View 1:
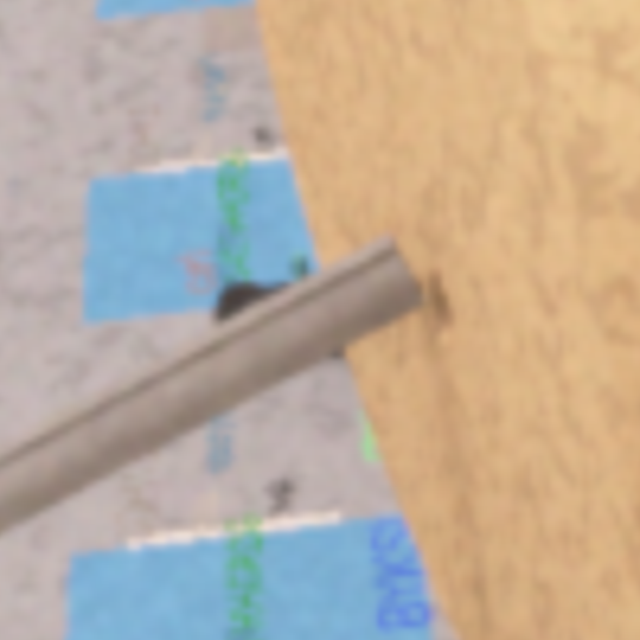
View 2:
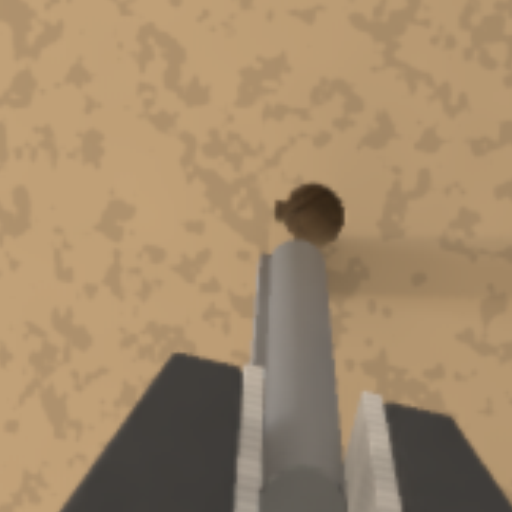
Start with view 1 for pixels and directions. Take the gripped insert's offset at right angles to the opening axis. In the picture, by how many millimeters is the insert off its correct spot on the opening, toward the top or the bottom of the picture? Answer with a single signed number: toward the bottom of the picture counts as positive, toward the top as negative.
-5.2 mm

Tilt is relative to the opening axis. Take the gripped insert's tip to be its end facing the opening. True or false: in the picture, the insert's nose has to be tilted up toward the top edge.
False

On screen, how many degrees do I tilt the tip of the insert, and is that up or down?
13.1°, down

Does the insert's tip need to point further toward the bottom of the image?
Yes

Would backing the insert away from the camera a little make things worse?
Yes

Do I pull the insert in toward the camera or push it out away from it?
Pull it in toward the camera, 5.5 mm.

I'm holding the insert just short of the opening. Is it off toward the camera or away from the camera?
It's off away from the camera.

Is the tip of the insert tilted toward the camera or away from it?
toward

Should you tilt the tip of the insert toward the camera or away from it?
away
